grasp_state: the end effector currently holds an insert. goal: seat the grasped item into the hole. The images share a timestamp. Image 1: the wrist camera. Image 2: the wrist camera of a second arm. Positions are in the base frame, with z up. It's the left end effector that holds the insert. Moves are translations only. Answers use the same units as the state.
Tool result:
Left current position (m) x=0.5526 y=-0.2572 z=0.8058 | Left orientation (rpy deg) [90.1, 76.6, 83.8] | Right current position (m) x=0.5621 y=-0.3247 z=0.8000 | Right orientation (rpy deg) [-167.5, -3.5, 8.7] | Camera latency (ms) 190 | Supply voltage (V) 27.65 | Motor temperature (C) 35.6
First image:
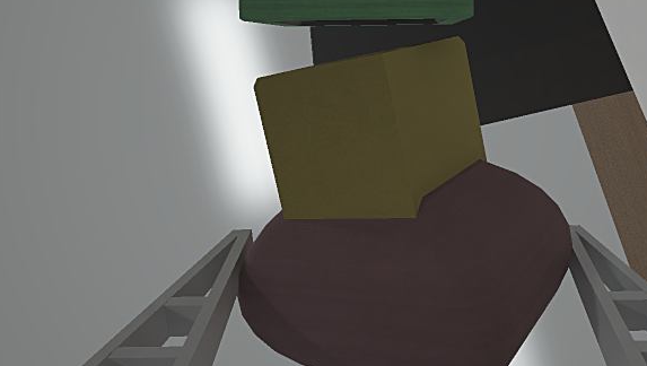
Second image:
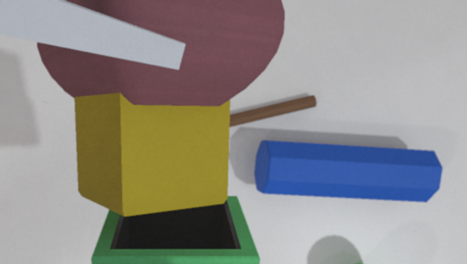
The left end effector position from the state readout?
x=0.5526 y=-0.2572 z=0.8058
